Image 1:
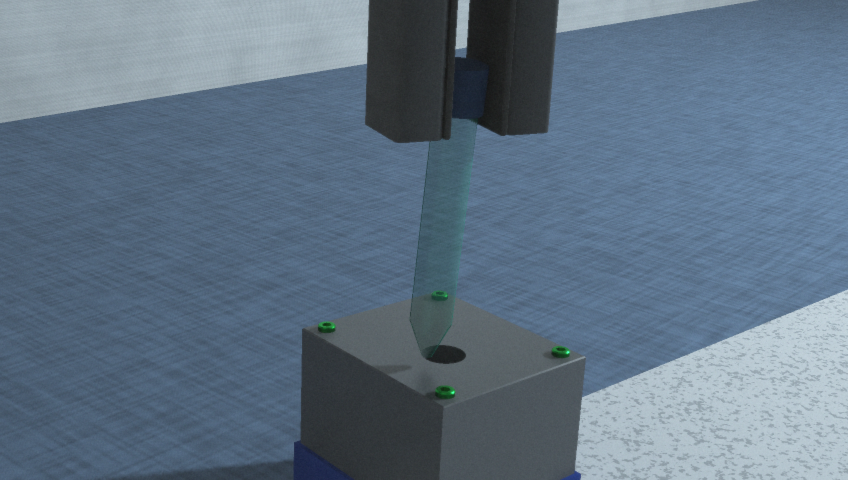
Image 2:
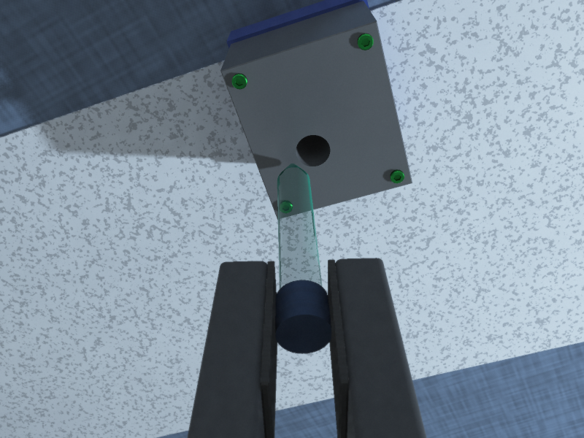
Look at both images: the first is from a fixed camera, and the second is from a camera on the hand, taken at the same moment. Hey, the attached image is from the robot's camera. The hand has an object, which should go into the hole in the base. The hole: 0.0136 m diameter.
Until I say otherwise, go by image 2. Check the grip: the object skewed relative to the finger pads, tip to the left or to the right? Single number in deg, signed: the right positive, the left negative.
-2
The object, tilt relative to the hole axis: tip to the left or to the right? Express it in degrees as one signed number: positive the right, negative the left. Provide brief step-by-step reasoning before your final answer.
Tip at (292, 166)
50 mm back along its center line: (297, 245)
If it were straight, that would be at (292, 236)
The difference has a component of 4.5 px to the right
At about 3.15 px/mm, that's 4.5 / 3.15 = 1.4 mm
Its back end leans asin(1.4 / 50) = 2° that way, so its tip points to the left
Final answer: -2
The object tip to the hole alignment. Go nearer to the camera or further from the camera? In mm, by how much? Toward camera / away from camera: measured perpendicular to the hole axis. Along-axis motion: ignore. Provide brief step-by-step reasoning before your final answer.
Image 2: tip at (292, 166), hole at (313, 151)
Image 1: tip at (426, 355), hole at (443, 354)
Let g be the gap along the axis, d the offset away from image 2's camera, and s the offset to the right in image 2
s ≈ -8.4 mm
In image 2 it looks 5.5 mm out along the axis: 0.41 g + 0.91 d + 0.04 s = 5.5
In image 1 it looks -0.6 mm out along the axis: 0.91 g - 0.36 d + 0.2 s = -0.6
Solving: g = 3.2 mm, d = 5.0 mm
Final answer: Nearer, 5.0 mm
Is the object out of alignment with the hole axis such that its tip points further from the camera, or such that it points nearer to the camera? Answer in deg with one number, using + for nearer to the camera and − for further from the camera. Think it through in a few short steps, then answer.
If it were straight, the object would be seen about 26° from end-on
It's seen about 30° from end-on
Its back end leans 30 - 26 = 4° further from the camera, so its tip points nearer to the camera
Final answer: +4
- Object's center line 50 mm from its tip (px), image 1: (445, 196)
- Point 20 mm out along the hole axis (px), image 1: (447, 292)
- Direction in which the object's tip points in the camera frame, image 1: [-0.11, 0.92, 0.37]
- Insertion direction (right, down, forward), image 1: [-0.05, 0.94, 0.32]
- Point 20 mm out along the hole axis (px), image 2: (314, 173)
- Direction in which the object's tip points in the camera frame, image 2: [-0.03, -0.58, 0.81]
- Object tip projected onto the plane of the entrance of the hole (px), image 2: (292, 163)
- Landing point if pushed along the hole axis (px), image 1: (426, 365)
